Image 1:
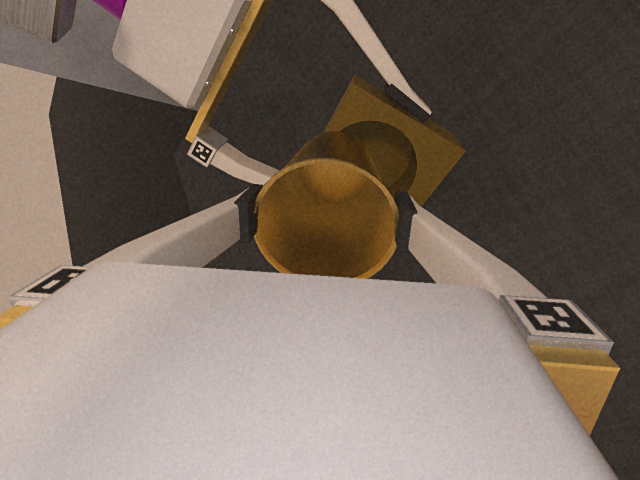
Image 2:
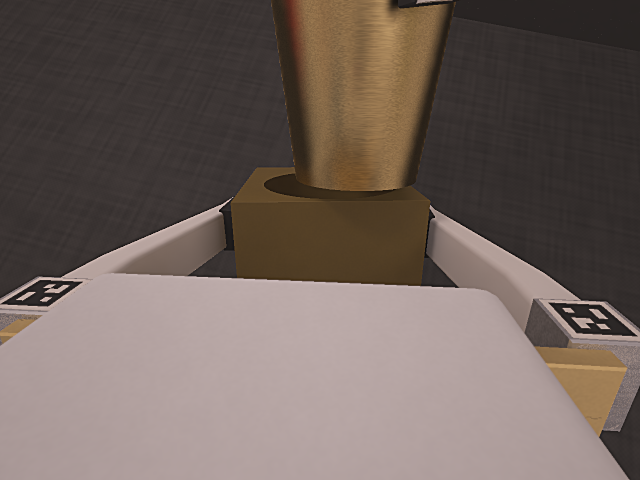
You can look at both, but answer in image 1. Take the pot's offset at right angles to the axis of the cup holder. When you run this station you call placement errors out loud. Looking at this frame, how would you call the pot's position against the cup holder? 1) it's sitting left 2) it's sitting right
1

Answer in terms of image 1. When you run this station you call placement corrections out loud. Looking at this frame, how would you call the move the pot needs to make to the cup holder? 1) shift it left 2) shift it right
2

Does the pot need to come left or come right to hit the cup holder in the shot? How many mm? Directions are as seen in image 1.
Right, 22.5 mm

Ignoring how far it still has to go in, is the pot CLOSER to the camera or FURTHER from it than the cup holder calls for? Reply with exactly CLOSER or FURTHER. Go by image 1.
CLOSER

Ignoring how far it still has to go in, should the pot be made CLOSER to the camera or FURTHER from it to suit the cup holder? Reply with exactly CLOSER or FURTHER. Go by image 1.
FURTHER

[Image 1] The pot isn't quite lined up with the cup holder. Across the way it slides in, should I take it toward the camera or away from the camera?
away
